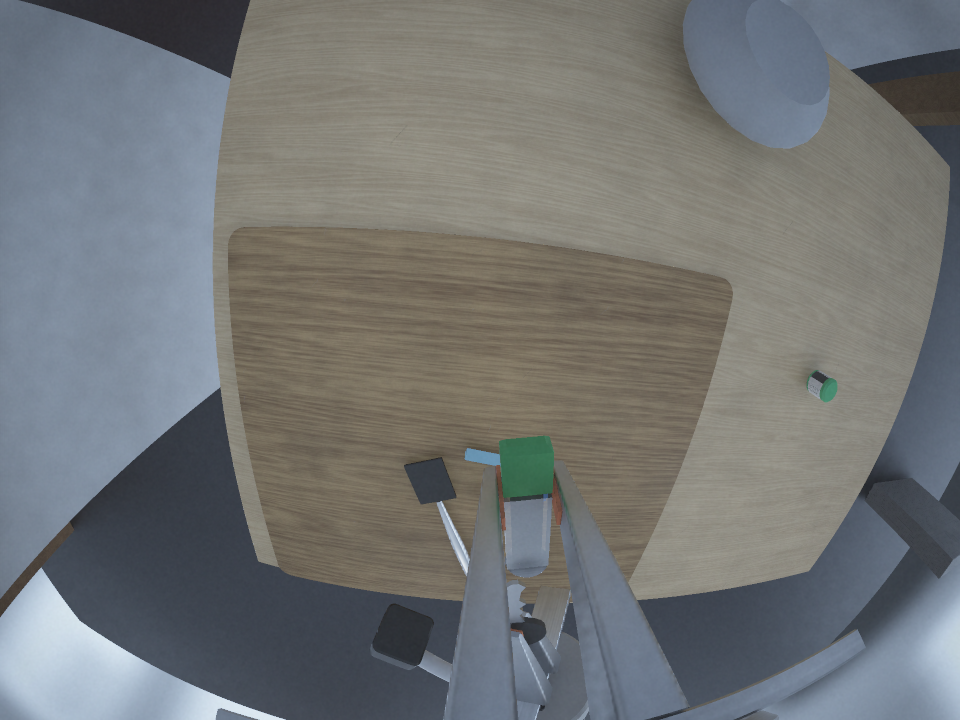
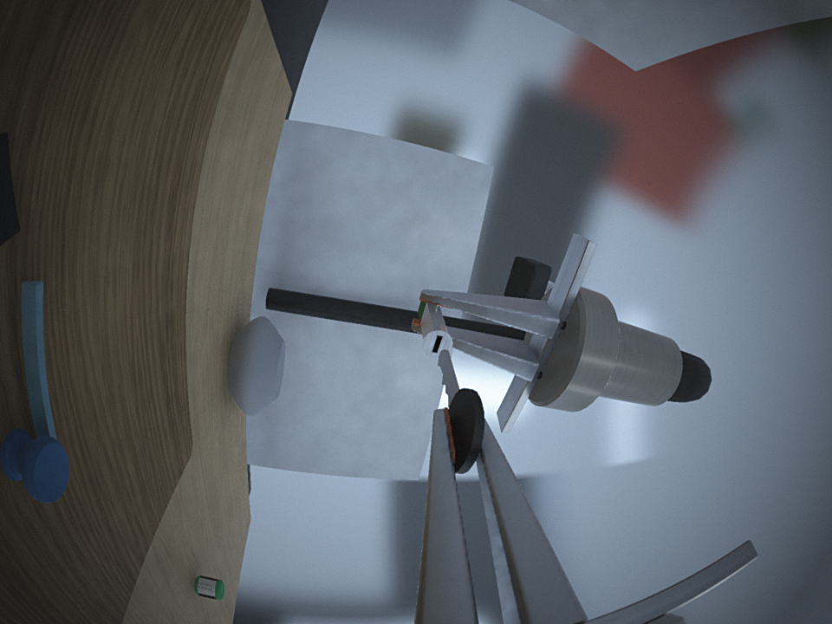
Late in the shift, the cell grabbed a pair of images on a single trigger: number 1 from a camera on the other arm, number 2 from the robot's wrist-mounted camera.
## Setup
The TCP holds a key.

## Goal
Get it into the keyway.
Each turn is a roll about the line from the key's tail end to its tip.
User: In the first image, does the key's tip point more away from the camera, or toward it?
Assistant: toward

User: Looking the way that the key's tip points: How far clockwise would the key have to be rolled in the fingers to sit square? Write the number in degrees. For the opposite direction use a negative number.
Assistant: -21

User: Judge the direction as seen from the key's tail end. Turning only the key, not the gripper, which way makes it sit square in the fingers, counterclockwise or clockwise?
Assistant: counterclockwise

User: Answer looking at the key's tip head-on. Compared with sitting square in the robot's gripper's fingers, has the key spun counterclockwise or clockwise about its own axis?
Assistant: counterclockwise
